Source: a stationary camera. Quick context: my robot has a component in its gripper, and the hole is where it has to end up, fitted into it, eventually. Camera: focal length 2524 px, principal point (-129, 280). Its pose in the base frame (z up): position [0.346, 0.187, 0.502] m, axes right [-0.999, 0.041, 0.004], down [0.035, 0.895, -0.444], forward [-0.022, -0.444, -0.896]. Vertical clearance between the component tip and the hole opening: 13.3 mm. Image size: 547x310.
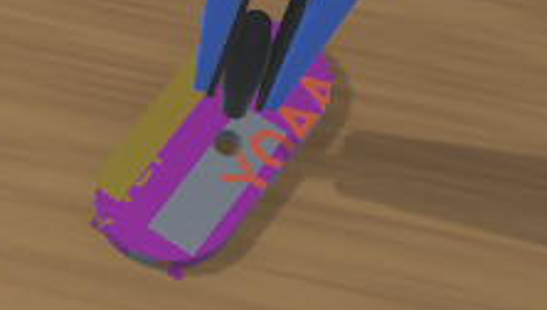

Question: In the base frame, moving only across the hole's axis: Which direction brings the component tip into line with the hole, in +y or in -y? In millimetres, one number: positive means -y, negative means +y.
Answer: -1.2
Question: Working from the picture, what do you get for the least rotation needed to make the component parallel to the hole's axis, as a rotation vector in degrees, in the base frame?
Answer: [-8, 2, 0]
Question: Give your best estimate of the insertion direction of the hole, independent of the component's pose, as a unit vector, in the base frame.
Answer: [0.00, 0.00, -1.00]
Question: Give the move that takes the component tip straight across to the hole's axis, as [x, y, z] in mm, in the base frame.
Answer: [-0.2, 1.2, 0.0]
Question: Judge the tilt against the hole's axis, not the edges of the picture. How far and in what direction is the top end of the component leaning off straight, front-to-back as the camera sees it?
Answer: 8° away from the camera
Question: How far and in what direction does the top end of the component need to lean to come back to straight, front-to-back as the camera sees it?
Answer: 8° toward the camera
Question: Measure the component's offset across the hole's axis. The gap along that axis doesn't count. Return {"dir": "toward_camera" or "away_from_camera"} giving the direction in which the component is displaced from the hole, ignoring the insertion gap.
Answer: {"dir": "away_from_camera"}
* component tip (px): (234, 108)
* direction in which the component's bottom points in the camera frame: [-0.04, 0.56, 0.83]
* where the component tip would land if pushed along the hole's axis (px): (226, 138)
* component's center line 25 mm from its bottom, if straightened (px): (249, 49)
